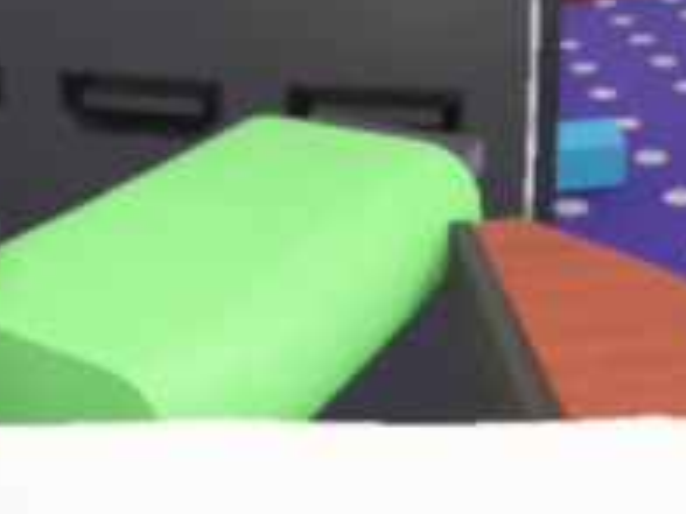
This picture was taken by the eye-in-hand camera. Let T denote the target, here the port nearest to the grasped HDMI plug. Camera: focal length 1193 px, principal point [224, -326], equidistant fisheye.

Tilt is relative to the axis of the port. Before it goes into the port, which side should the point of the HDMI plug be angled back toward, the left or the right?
It should be angled back toward the left.

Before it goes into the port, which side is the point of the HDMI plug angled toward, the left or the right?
It's angled toward the right.

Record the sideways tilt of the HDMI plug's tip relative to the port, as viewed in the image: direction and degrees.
Right, 16°

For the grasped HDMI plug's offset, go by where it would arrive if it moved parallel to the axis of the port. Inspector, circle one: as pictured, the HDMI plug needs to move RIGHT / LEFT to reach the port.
Left

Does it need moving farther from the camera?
Yes.

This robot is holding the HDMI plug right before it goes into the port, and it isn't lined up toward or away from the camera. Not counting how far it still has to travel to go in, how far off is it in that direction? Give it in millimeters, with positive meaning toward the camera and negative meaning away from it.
+1.6 mm

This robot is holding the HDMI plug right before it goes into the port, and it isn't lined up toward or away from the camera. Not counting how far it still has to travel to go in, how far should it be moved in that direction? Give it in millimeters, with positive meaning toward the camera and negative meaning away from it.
-1.6 mm
